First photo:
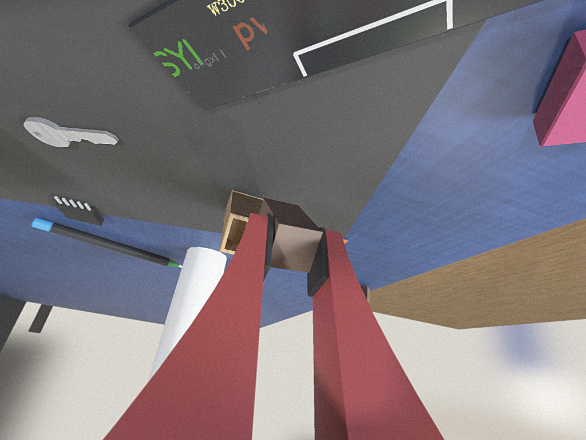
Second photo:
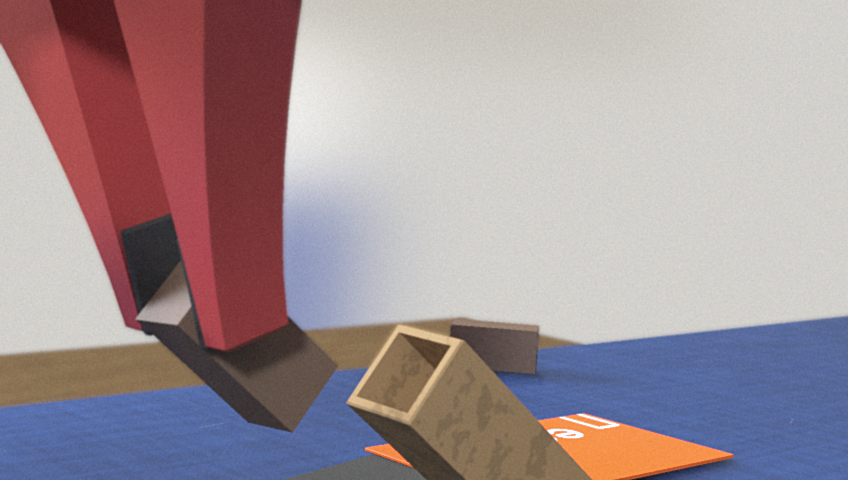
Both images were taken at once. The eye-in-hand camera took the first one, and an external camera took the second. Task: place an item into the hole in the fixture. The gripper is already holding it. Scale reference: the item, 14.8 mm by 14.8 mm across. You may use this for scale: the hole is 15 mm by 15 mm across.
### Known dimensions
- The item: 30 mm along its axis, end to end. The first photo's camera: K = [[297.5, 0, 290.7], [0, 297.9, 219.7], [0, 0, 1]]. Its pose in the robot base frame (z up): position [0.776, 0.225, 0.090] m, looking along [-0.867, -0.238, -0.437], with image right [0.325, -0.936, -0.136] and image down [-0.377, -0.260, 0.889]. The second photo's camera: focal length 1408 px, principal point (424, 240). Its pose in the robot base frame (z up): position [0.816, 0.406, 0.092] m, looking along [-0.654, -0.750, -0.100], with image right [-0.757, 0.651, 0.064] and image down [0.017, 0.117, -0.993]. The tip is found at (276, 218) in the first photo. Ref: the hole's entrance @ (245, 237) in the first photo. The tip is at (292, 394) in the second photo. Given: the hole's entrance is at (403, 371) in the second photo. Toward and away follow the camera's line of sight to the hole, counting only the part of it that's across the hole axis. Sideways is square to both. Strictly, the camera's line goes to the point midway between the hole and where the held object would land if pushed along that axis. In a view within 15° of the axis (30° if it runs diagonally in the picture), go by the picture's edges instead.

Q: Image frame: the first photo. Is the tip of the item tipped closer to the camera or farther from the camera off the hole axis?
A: closer
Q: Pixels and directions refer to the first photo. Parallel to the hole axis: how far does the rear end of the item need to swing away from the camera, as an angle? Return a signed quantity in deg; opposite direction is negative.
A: -5
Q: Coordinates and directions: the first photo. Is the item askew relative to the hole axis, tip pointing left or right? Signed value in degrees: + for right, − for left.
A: -4
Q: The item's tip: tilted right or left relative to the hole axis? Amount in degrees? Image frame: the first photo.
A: left, 4°
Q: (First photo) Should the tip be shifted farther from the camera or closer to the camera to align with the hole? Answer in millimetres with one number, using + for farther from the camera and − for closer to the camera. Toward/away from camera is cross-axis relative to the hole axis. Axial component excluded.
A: 9
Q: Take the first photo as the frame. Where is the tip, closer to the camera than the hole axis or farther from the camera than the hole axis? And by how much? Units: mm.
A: closer, 9 mm
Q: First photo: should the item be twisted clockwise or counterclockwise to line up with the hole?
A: clockwise
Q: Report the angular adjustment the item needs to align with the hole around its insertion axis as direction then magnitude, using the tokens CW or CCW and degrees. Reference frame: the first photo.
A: CW 3
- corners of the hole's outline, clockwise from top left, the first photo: (233, 218), (265, 226), (256, 256), (224, 248)
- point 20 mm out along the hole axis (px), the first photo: (246, 254)
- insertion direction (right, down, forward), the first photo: [-0.17, -0.27, 0.95]
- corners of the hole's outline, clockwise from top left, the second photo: (398, 332), (451, 345), (407, 413), (356, 396)
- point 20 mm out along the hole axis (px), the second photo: (340, 307)
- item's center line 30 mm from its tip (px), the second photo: (182, 289)
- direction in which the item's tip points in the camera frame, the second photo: [0.58, 0.65, 0.48]
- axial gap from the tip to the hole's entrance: 11 mm
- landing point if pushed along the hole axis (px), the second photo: (329, 428)
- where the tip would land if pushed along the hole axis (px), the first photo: (273, 211)
